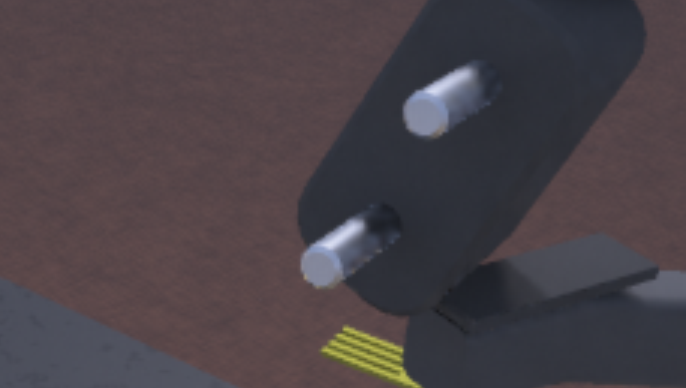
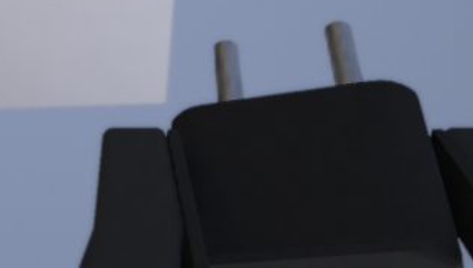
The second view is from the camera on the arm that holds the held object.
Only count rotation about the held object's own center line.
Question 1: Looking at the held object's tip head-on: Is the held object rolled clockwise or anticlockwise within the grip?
Clockwise
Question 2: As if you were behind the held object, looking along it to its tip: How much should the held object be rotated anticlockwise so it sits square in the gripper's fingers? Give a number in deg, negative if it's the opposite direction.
-23
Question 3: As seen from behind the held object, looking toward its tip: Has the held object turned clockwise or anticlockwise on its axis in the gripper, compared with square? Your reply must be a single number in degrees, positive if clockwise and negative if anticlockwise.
-23
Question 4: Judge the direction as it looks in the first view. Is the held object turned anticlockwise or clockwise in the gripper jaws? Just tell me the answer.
Clockwise
